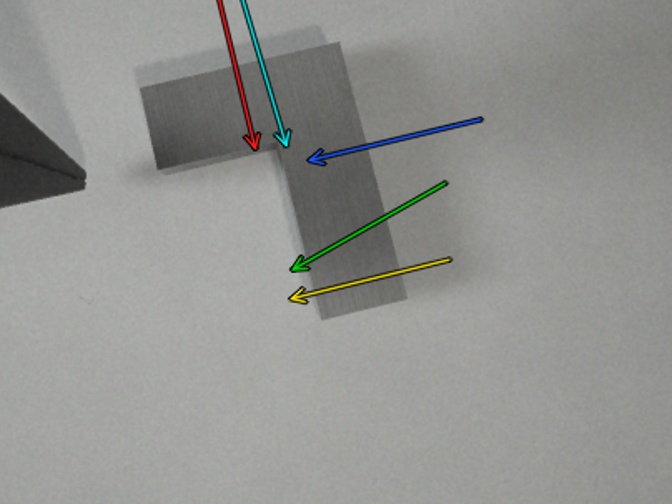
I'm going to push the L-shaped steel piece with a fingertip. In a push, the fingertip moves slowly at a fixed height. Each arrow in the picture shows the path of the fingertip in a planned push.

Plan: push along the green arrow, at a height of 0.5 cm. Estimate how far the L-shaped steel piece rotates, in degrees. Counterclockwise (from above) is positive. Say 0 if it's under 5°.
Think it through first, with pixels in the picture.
The push goes from (445, 183) to (293, 269).
In the picture, it goes mostly left.
The center of mass is at (290, 160).
The push's line passes below the center of mass.
Pushing left, below the center of mass, turns it clockwise.
Answer: -35
